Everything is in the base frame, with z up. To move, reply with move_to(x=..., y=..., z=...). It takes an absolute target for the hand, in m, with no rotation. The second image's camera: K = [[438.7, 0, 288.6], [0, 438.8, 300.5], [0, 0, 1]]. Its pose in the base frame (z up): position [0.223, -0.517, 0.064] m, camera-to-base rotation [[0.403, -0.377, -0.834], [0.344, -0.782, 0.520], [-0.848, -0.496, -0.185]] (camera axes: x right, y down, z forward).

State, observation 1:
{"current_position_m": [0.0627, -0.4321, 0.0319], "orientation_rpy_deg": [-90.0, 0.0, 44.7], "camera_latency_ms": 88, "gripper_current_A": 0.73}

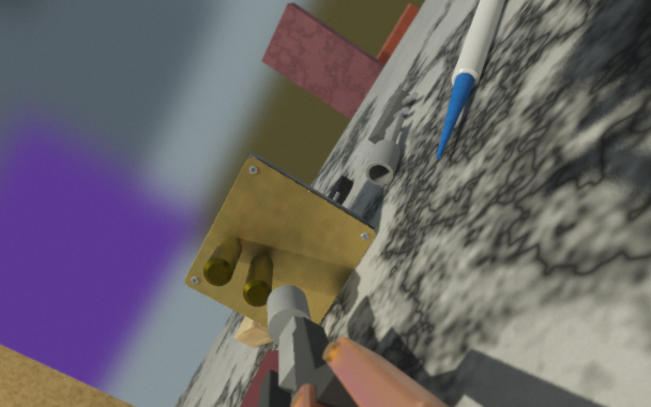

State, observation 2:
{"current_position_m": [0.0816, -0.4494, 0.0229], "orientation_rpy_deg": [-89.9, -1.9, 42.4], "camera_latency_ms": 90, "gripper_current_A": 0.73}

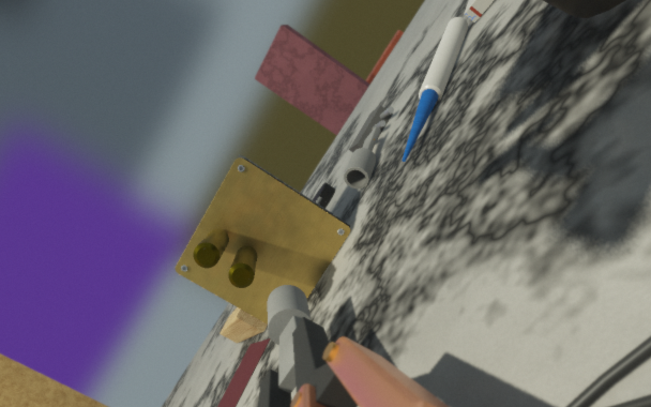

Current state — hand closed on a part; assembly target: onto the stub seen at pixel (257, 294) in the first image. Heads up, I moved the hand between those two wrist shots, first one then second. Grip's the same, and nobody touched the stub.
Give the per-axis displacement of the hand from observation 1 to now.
[0.0189, -0.0173, -0.0090]
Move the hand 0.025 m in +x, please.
move_to(x=0.1066, y=-0.4494, z=0.0229)
